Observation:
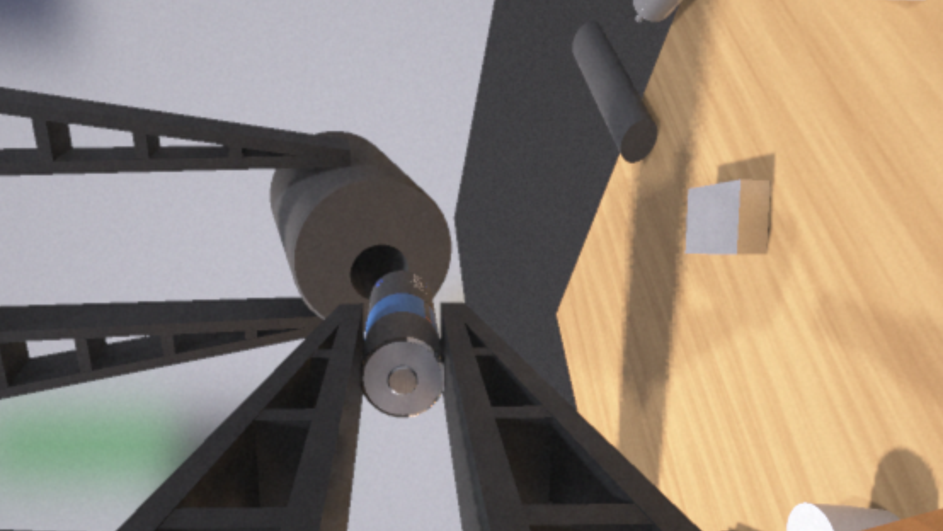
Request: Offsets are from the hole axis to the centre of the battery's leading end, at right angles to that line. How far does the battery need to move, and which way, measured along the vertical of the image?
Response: 2.2 mm toward the bottom
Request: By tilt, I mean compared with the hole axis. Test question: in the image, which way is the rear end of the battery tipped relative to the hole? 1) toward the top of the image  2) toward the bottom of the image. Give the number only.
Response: 1
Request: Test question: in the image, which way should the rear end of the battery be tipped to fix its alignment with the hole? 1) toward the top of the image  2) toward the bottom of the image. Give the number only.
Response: 2
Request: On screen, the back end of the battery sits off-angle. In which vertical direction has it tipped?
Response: Up
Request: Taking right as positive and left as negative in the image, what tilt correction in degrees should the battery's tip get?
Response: -14°
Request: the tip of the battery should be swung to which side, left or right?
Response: left
